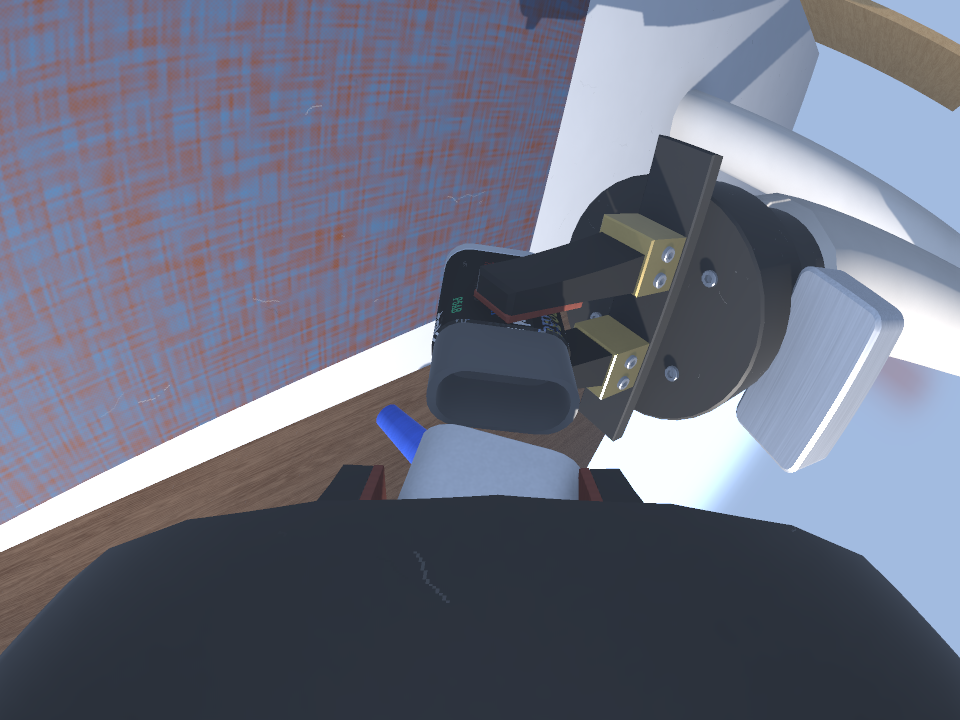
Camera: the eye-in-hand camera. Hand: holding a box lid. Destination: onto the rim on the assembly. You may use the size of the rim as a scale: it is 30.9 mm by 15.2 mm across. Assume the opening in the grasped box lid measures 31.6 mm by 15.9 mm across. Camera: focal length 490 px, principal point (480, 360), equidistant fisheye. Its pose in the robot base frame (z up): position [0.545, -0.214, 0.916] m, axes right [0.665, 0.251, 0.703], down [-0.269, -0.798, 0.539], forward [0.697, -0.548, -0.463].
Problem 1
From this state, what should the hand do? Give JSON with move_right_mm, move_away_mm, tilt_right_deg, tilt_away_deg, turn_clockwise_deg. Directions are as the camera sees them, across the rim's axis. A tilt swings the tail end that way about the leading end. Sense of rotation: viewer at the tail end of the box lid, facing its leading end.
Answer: {"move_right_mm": 1.1, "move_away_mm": -10.6, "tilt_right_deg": 13, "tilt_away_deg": -8, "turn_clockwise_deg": -1}
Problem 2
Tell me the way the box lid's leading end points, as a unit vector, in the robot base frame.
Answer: [0.83, 0.20, -0.52]
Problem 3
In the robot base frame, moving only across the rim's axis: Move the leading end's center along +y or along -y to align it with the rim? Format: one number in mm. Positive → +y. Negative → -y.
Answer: 10.4
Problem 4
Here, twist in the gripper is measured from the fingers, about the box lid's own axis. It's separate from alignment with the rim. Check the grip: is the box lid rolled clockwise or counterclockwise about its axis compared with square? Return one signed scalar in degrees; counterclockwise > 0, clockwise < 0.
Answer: -7
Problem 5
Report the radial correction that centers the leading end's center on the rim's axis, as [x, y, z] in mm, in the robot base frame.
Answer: [-1.5, 10.4, -1.6]
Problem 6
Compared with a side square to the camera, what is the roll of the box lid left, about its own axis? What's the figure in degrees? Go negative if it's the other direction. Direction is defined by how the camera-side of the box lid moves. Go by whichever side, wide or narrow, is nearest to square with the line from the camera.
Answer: -2
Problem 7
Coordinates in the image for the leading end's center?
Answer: (500, 462)
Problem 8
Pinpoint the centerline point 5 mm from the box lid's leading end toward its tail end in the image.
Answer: (495, 482)
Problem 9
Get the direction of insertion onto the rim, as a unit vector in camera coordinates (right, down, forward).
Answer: [0.01, -0.56, 0.83]
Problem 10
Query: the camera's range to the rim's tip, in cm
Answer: 9.8 cm
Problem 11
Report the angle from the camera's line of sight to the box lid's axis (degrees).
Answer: 56°
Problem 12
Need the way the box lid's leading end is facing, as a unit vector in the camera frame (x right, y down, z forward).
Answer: [0.23, -0.66, 0.71]
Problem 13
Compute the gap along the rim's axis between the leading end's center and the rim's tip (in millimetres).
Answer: 6.3 mm
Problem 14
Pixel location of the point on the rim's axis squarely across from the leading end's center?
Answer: (504, 423)
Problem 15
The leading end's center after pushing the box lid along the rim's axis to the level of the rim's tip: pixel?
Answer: (500, 441)
